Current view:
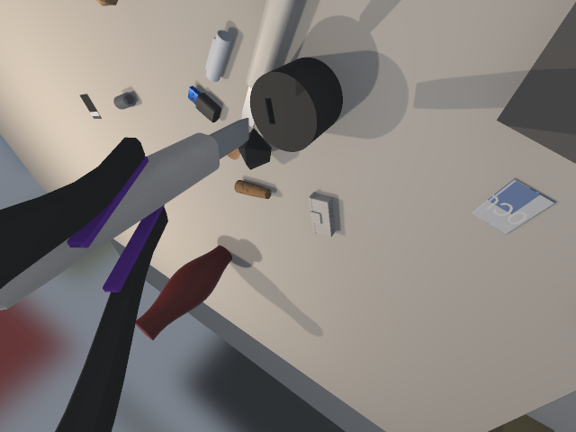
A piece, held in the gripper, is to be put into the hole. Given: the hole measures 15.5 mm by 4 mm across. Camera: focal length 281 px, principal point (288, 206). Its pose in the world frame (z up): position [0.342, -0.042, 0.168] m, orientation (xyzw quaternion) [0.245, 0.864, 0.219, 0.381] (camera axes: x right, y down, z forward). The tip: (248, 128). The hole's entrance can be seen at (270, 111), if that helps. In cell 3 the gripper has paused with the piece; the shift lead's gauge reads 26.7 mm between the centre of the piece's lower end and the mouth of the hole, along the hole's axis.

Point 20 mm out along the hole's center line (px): (249, 123)
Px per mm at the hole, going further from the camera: 1.2
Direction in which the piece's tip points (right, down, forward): [0.42, -0.51, 0.75]
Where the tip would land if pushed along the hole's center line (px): (276, 111)
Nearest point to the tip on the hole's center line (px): (242, 128)
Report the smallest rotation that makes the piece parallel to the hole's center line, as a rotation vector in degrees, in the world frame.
[0, 11, 0]
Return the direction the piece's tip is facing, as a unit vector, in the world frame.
[0.20, 0.00, -0.98]
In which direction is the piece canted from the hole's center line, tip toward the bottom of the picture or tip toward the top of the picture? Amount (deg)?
Down, 1.4°
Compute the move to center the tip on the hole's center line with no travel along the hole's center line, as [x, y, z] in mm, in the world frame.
[4.1, -2.4, 0.0]
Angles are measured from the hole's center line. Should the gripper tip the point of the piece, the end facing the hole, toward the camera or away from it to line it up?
Toward the camera
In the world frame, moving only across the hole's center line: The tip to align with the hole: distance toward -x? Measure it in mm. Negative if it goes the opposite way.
-4.1
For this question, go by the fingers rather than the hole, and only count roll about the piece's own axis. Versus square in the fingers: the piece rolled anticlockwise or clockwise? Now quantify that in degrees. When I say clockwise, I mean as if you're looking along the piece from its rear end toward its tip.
Clockwise, 0.5°
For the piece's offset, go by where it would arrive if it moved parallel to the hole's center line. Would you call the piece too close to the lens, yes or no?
Yes
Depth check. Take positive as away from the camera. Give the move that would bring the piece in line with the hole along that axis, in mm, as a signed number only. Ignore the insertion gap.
+4.4
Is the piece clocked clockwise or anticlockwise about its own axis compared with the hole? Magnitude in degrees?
Clockwise, 11.4°
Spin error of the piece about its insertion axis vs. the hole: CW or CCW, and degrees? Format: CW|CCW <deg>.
CW 11.4
